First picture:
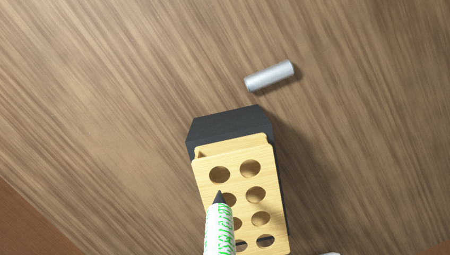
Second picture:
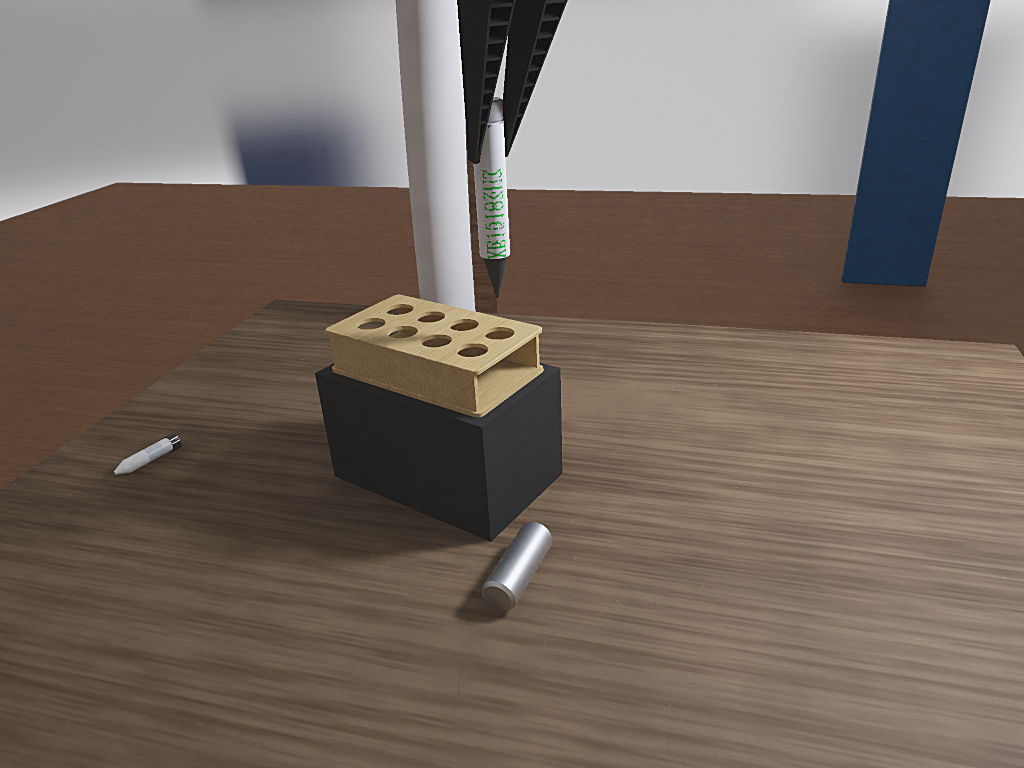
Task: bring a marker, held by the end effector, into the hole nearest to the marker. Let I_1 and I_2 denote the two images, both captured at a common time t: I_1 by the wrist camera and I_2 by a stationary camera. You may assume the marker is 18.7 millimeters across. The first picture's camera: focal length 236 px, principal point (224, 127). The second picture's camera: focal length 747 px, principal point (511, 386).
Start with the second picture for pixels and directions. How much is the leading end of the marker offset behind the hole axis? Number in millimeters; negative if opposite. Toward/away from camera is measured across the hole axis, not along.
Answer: 0.3

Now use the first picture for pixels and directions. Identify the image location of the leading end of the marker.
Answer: (219, 191)

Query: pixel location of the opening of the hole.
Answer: (219, 175)

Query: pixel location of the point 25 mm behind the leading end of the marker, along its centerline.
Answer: (219, 210)

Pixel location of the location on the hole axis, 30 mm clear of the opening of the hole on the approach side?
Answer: (219, 194)

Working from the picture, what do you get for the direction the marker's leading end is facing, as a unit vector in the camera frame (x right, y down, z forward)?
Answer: [-0.03, -0.32, 0.95]

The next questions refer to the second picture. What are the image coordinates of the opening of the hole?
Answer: (499, 333)

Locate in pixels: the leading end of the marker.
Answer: (497, 297)

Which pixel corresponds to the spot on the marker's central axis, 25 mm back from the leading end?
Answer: (495, 259)

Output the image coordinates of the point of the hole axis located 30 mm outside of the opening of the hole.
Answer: (496, 289)

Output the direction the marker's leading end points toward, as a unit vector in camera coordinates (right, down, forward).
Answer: [0.05, 0.88, 0.47]

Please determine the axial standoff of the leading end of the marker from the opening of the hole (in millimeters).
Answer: 24.8

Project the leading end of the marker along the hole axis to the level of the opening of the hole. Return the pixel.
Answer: (499, 333)

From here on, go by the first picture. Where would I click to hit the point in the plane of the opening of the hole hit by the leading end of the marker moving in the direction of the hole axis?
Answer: (219, 175)
